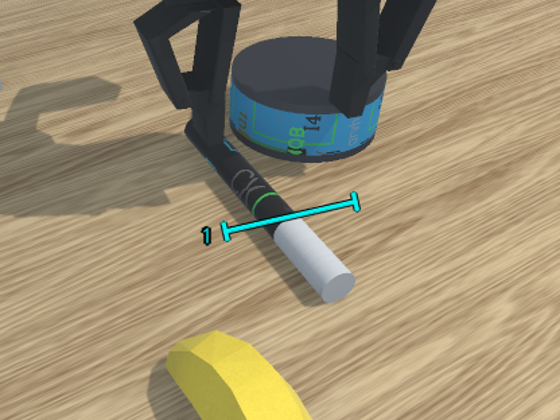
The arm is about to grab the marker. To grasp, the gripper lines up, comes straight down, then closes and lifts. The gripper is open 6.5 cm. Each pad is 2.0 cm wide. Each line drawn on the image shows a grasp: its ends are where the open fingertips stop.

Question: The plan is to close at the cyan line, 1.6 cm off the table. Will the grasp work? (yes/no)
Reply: no
